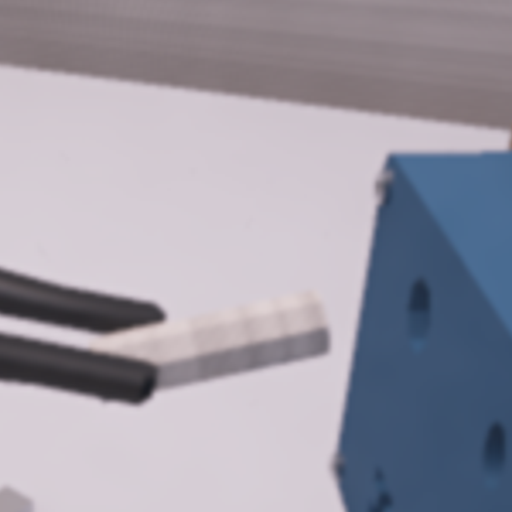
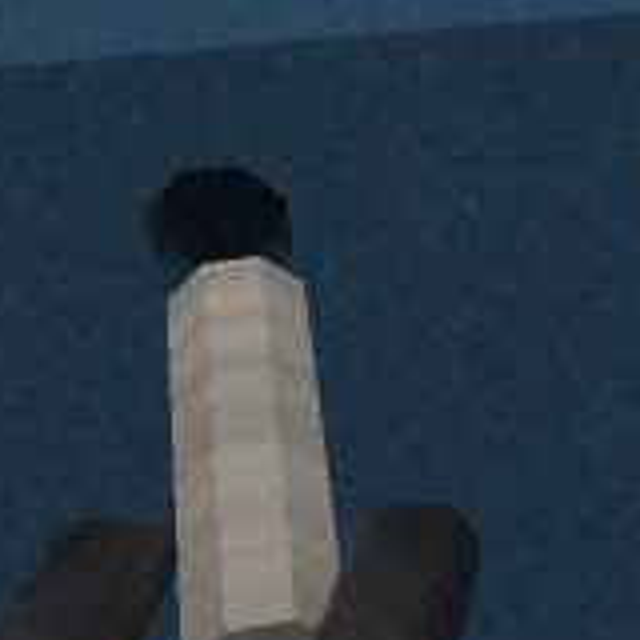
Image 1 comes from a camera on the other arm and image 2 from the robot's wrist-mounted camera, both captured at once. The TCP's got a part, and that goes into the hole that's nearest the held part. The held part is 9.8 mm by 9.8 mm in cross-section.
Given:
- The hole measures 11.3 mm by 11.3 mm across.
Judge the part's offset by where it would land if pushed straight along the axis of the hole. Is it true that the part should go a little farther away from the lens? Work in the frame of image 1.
Yes

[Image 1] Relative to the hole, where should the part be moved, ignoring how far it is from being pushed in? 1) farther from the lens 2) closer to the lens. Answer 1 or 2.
1

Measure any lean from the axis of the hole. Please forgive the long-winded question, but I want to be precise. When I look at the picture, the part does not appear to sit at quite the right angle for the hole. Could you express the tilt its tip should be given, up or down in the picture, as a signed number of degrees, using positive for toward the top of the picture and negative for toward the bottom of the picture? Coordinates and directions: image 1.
-13°

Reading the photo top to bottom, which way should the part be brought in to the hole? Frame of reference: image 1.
Toward the top
